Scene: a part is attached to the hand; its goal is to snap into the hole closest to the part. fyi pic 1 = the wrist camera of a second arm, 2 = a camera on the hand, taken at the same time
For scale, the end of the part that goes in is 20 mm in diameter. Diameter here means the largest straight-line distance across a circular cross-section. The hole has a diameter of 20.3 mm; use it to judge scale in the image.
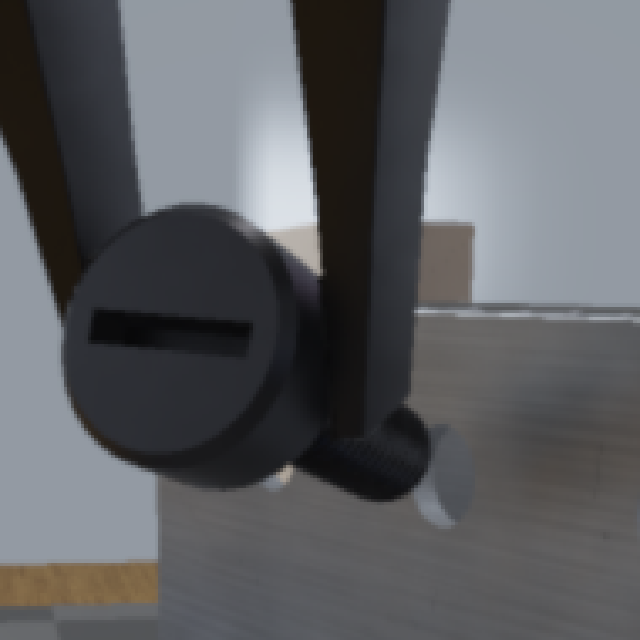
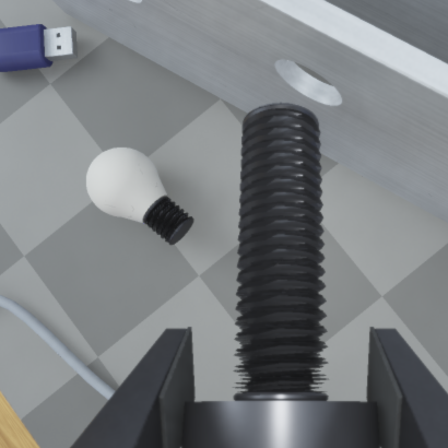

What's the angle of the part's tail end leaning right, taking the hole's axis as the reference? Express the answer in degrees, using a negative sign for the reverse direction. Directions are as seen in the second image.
25.4
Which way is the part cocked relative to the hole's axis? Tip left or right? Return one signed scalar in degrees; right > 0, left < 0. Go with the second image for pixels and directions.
-25.4
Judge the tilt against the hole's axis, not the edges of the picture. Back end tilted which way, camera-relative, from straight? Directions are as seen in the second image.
Toward the camera.
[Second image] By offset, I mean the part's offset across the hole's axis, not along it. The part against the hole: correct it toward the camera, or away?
away
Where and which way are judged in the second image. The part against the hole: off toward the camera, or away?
toward the camera
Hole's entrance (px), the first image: [442, 475]
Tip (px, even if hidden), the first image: [385, 453]
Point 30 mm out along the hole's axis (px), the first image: [315, 484]
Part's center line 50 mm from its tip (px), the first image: [271, 390]
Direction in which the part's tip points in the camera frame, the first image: [0.39, 0.06, 0.92]
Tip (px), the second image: [280, 123]
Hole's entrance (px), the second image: [308, 83]
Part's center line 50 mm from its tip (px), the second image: [280, 325]
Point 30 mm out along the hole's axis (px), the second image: [251, 181]
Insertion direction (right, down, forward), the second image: [0.50, -0.87, 0.05]
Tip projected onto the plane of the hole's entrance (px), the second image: [308, 76]
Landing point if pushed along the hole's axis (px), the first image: [443, 450]
